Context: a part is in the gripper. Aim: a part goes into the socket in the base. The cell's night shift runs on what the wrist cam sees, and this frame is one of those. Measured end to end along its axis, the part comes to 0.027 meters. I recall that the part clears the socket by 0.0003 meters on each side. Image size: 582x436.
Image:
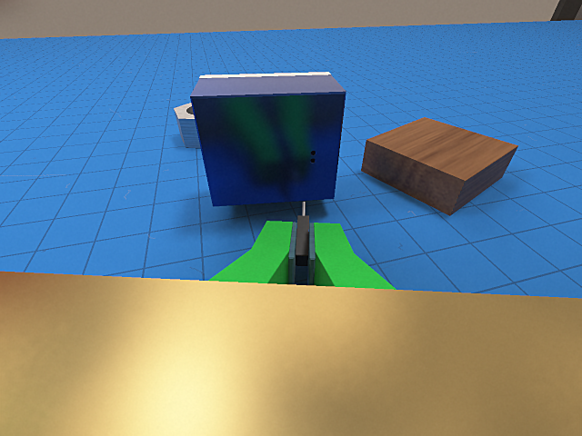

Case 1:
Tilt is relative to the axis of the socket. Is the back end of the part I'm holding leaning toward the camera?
No.
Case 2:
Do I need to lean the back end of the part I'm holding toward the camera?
Yes.
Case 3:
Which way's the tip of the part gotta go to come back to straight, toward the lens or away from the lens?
Away
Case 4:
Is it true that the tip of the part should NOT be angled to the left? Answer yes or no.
no
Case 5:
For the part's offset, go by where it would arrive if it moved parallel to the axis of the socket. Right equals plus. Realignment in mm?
9.6 mm
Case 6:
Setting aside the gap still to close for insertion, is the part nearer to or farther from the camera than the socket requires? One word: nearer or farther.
farther
